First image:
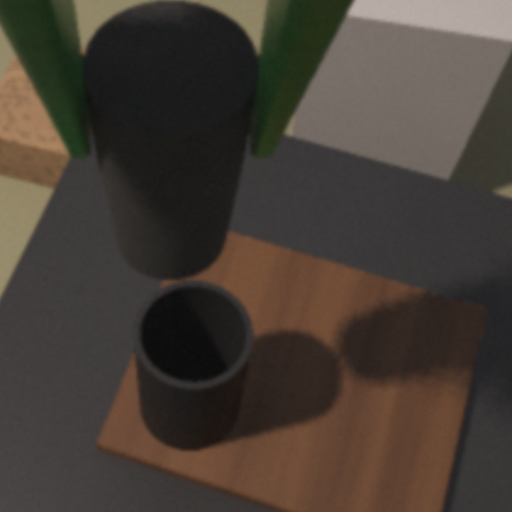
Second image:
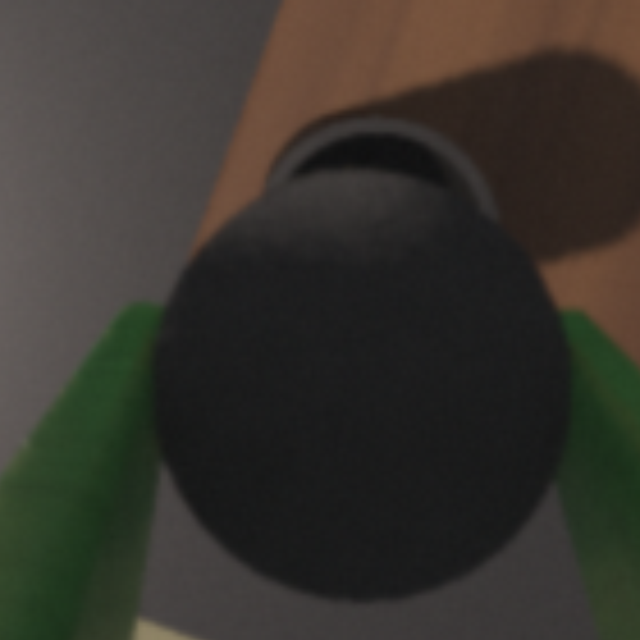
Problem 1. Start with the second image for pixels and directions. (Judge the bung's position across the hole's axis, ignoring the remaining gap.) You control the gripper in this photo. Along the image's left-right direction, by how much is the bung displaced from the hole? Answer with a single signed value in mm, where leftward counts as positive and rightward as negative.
+5.0 mm
